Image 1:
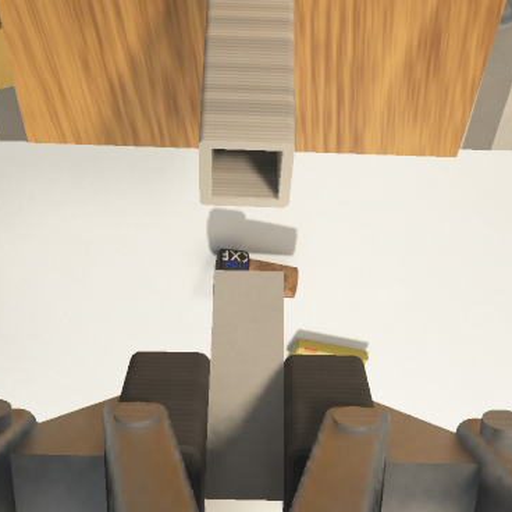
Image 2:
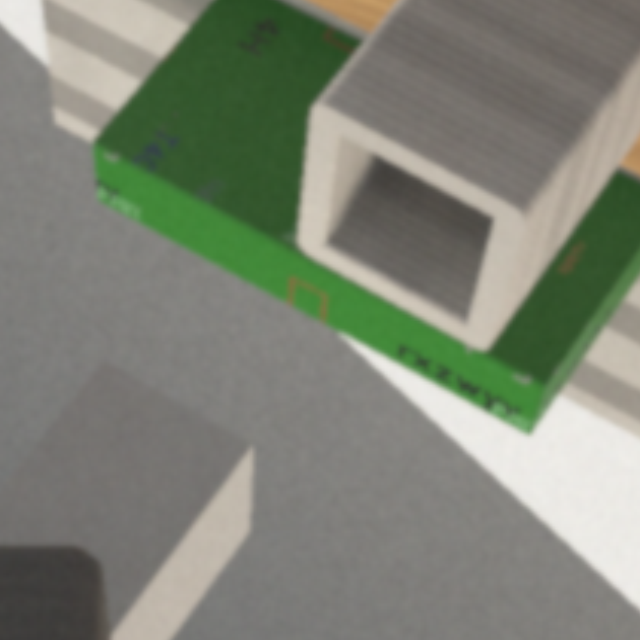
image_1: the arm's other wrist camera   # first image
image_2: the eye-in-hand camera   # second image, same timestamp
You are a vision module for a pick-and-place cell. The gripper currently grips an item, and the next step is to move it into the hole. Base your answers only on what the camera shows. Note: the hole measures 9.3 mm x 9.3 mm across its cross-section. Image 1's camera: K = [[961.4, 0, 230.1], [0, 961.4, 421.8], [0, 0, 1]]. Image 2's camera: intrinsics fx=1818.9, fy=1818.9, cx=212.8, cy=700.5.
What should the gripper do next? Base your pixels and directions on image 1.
Shift the item 0.0008 m left and 0.0029 m towards the camera. Then guide it straight in.
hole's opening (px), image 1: [245, 175]
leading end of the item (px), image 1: [248, 291]
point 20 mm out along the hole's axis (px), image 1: [242, 295]
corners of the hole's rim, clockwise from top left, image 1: [211, 149], [281, 152], [277, 199], [211, 197]
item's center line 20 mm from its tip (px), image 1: [245, 426]
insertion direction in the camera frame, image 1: [0.03, -0.88, 0.47]
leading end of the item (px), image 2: [179, 448]
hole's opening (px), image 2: [404, 232]
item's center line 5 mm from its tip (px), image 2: [124, 520]
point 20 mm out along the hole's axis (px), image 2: [196, 508]
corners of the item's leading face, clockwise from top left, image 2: [103, 360], [253, 444], [249, 530], [112, 451]
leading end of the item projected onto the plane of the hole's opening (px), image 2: [356, 217]
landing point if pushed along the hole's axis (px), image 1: [250, 190]
